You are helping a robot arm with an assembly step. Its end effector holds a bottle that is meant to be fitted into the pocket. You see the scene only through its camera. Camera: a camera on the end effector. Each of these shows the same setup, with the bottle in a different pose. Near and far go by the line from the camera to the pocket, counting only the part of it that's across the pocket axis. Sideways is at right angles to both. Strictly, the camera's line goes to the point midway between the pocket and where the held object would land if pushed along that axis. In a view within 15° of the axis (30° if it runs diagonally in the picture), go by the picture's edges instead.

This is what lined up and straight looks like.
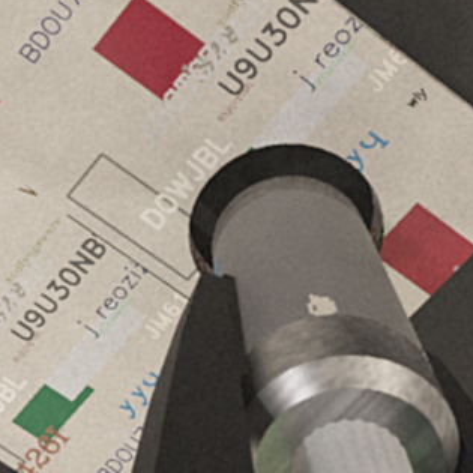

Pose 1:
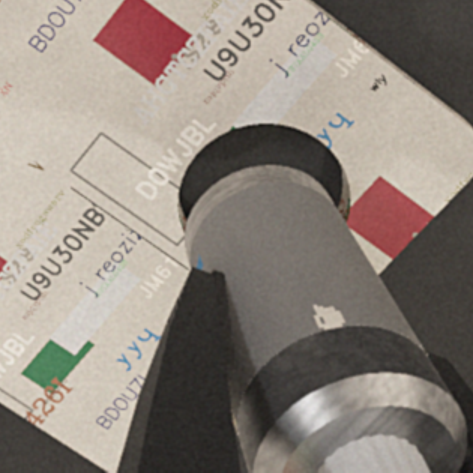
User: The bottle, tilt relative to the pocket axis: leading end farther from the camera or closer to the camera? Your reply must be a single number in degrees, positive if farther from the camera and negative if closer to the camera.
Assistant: -7

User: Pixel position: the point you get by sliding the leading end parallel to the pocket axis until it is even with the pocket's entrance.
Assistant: (245, 172)

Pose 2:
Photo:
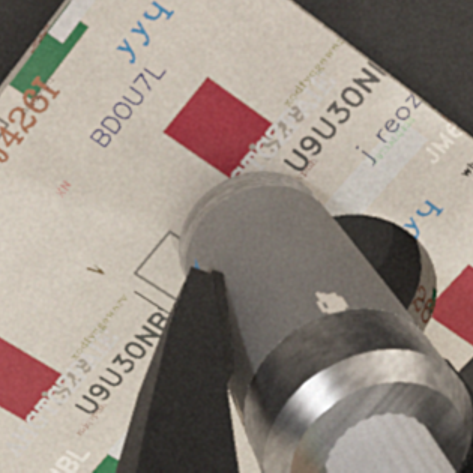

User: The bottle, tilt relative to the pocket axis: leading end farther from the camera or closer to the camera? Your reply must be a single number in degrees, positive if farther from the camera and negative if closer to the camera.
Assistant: -3

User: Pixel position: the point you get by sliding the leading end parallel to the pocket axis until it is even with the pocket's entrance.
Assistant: (246, 226)

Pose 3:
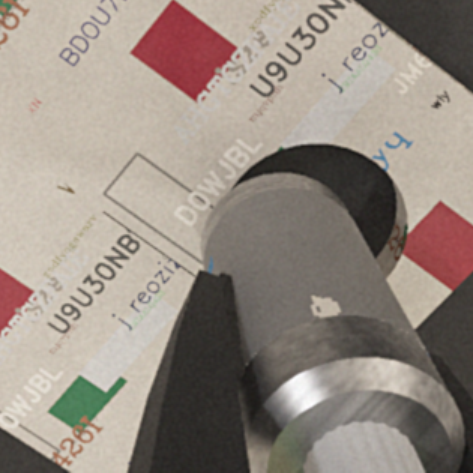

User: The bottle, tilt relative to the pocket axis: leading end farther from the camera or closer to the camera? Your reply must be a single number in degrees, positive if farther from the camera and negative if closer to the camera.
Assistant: -2

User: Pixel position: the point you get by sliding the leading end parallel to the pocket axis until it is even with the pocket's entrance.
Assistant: (269, 214)

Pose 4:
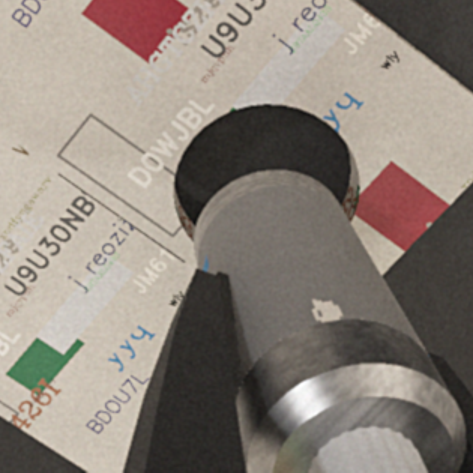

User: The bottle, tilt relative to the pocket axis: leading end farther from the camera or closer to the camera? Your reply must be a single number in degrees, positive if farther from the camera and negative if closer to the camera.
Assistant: -4

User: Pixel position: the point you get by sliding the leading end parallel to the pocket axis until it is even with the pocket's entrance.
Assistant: (260, 202)

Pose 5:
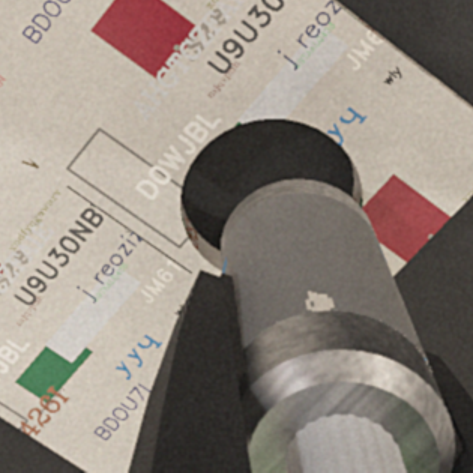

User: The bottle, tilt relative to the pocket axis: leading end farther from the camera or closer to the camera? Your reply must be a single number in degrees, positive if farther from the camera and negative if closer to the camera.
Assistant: 2

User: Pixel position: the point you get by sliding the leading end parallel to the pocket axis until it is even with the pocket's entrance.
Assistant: (286, 208)

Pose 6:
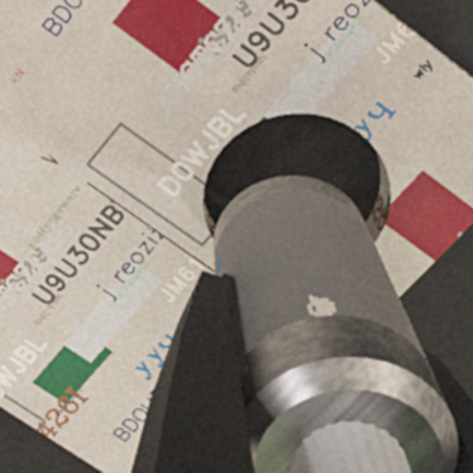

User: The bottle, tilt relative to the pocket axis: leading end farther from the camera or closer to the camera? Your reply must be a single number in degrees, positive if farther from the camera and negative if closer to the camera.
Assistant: 0

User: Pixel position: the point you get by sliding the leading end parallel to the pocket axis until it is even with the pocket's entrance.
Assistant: (281, 212)

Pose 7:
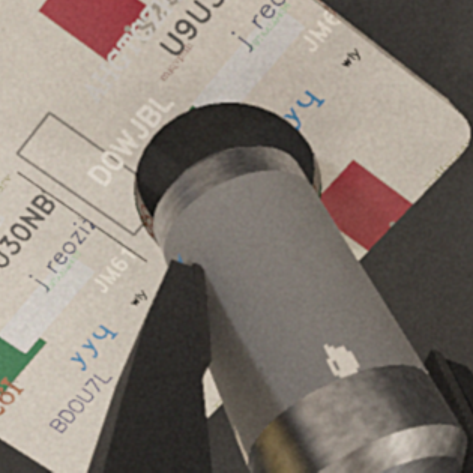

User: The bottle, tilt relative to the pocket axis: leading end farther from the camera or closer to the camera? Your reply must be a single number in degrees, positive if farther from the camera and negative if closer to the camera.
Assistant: -25

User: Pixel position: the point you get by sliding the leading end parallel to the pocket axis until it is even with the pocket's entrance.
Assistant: (219, 162)
